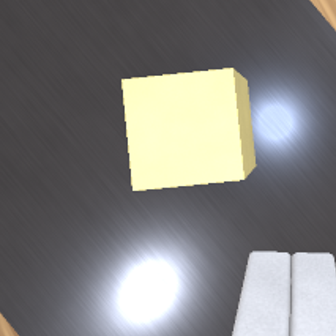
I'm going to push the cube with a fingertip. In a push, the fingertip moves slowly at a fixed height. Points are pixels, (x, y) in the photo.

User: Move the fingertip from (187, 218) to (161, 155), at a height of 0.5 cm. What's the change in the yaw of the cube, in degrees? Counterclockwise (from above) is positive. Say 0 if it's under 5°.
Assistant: -23
